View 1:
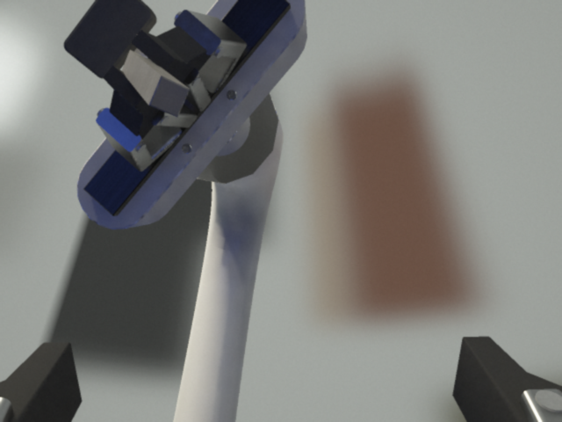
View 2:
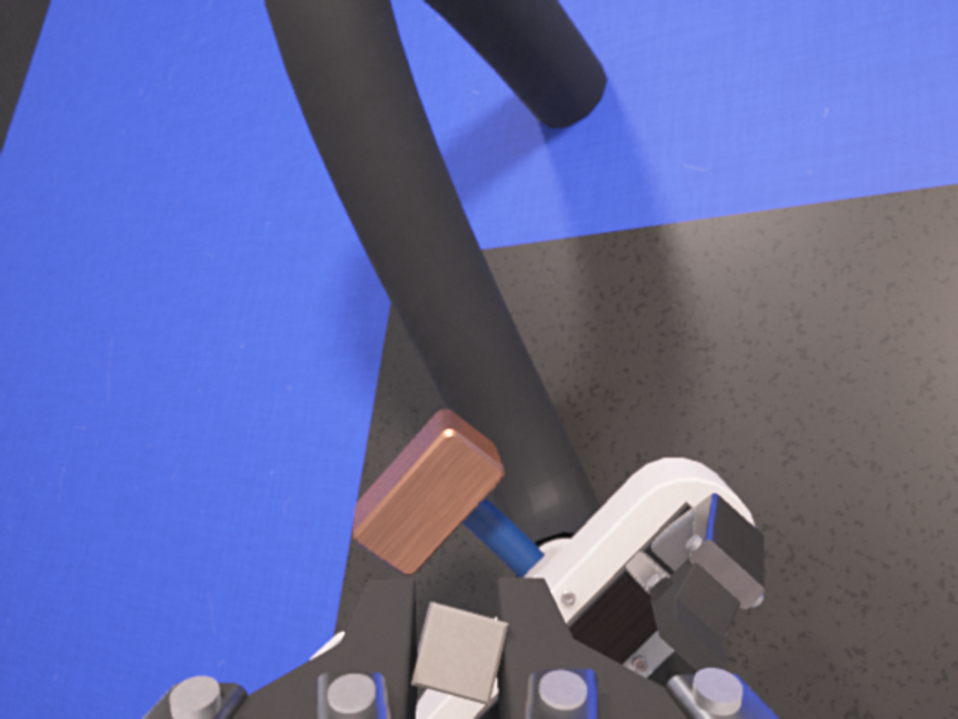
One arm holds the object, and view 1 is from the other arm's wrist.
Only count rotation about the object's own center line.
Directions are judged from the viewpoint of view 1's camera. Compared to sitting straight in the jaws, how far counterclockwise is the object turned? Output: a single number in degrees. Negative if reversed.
15
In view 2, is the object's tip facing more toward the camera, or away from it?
Away
